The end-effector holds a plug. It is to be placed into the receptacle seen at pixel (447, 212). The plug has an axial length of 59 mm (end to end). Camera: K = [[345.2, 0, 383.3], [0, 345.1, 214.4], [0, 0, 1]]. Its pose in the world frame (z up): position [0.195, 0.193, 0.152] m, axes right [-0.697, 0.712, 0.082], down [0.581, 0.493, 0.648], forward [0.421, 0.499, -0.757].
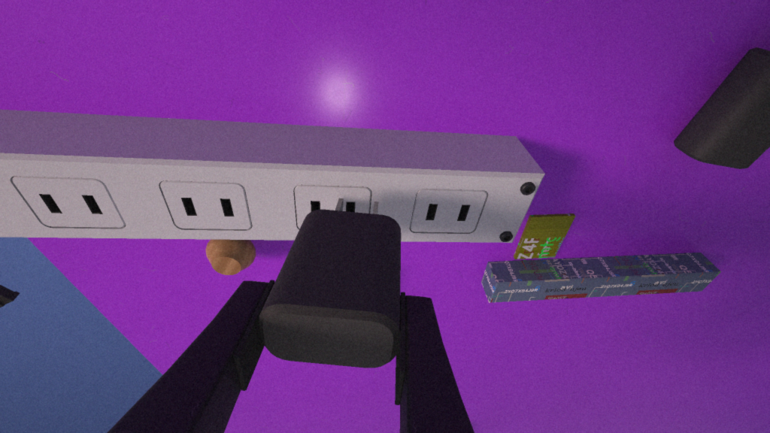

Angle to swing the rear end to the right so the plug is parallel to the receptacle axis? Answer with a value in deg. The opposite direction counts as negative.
6

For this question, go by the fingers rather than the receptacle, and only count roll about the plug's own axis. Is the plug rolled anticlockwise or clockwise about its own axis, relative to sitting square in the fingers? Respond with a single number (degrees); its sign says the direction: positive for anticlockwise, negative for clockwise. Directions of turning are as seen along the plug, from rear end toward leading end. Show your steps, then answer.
Across its leading end, its midline runs from [339, 205] to [378, 208]
Square in the fingers, that would run from [339, 205] to [378, 208]
So it's rolled about 0°
Answer: 0

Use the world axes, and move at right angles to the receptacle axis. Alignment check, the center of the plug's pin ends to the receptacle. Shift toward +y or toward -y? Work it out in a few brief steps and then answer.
Move to the right ≈ 32.2 mm, along [-0.82, 0.57, 0.00]
Move away from the viewer ≈ 12.6 mm, along [0.57, 0.82, 0.00]
y: 32.2 × 0.57 + 12.6 × 0.82 = 28.7 mm
Answer: +y

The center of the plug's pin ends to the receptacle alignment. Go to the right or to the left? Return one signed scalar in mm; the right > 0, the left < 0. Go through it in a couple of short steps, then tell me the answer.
Leading end at [358, 207], receptacle at [447, 212]
Gap along the axis ≈ 1.5 mm
Pushed straight in, it lands at [358, 204]
Its miss has a component of 85.9 px to the left
Scale that way ≈ 2.67 px/mm
Offset = 85.9 / 2.67 = 32.2 mm
Answer: 32.2

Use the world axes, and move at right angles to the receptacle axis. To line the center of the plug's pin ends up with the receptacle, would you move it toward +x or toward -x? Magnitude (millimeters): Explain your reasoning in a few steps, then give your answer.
Move to the right ≈ 32.2 mm, along [-0.82, 0.57, 0.00]
Move away from the viewer ≈ 12.6 mm, along [0.57, 0.82, 0.00]
x: 32.2 × -0.82 + 12.6 × 0.57 = -19.2 mm
Answer: -x, 19.2 mm

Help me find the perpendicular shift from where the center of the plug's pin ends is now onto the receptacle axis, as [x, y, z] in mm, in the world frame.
[-19.3, 28.7, 0.0]

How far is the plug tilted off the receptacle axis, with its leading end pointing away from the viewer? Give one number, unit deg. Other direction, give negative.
11

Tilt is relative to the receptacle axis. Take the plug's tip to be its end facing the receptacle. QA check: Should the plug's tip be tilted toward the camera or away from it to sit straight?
The tip should be tilted 11° toward the camera.

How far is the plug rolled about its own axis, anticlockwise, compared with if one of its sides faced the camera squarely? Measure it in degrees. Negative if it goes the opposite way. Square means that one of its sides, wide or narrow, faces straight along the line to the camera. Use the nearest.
9

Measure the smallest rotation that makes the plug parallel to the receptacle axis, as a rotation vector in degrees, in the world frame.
[-12, 1, 0]

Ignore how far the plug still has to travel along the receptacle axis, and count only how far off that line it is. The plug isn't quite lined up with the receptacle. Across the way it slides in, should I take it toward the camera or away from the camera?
away

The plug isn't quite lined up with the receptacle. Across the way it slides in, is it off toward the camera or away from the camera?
toward
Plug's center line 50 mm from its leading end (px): [335, 311]
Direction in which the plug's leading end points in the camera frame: [0.05, -0.52, 0.85]
